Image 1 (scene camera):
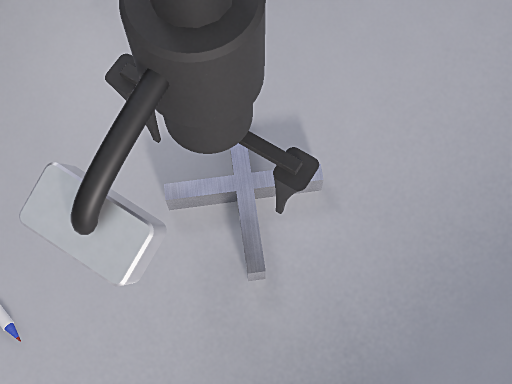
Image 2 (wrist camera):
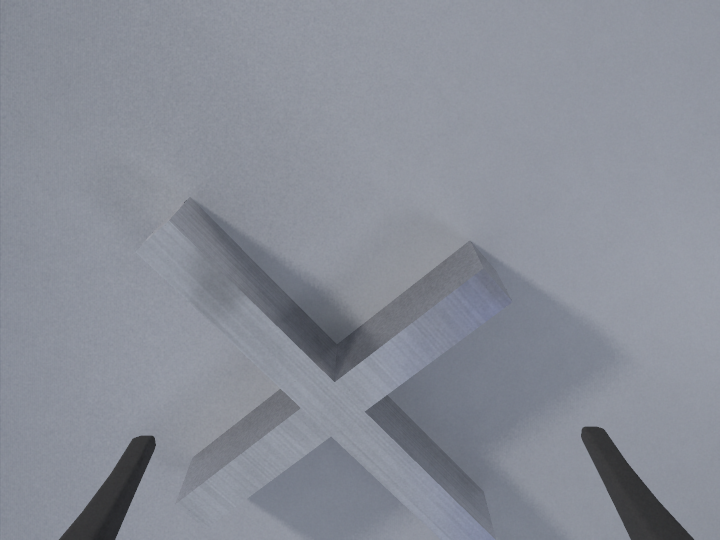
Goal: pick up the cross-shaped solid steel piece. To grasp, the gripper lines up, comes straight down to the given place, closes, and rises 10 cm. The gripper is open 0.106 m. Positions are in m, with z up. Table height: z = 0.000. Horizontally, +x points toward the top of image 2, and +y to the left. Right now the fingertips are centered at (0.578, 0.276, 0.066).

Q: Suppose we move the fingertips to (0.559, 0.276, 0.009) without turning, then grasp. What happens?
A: It's held firmly, and lifts cleanly.
